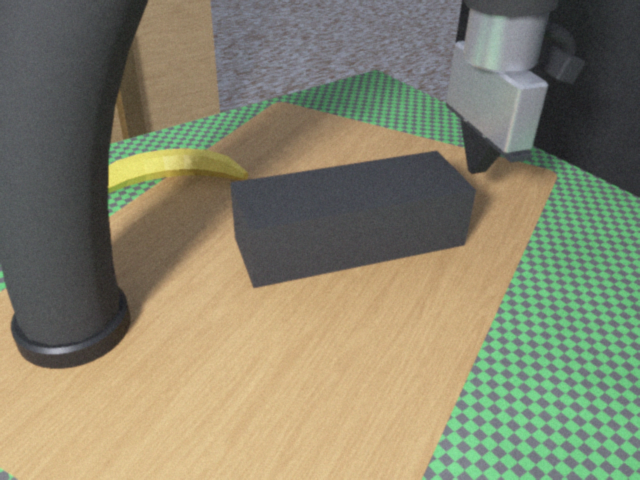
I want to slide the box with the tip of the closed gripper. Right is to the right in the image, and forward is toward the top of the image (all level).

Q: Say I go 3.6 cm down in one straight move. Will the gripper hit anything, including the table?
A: No.
